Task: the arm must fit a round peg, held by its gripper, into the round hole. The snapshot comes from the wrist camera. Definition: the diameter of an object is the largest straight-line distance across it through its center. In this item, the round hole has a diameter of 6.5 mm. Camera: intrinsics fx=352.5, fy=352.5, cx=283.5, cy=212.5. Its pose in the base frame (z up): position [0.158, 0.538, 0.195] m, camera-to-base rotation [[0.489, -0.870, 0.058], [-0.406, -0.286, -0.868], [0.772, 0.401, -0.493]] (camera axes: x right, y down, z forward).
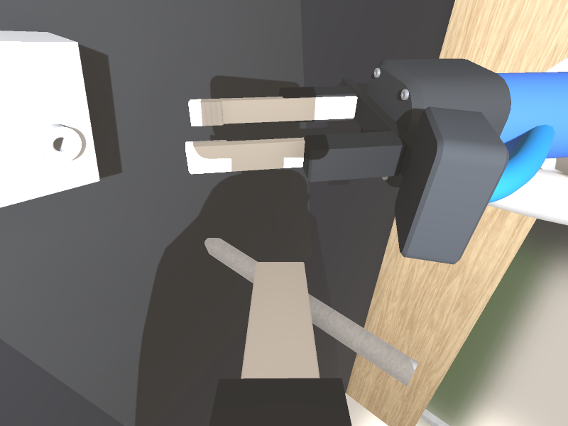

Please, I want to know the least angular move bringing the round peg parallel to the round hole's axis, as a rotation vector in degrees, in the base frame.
[-1, 0, 0]
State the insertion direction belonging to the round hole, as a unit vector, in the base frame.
[0.00, 0.00, -1.00]
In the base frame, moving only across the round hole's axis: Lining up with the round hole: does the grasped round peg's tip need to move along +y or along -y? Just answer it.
+y
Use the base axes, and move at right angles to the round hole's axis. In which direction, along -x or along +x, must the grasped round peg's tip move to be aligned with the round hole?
+x
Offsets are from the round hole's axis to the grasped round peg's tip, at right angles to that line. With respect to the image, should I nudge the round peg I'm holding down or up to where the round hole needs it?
up
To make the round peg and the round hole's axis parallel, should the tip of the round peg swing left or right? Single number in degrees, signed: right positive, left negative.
1
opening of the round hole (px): (62, 145)
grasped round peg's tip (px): (207, 241)
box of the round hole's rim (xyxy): [54, 137, 70, 152]
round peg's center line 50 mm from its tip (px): (335, 324)
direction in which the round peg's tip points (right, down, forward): [-0.78, -0.40, 0.48]
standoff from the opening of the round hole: 88.0 mm
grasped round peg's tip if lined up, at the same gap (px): (193, 231)
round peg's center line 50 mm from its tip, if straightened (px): (334, 325)
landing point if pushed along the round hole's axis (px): (79, 156)
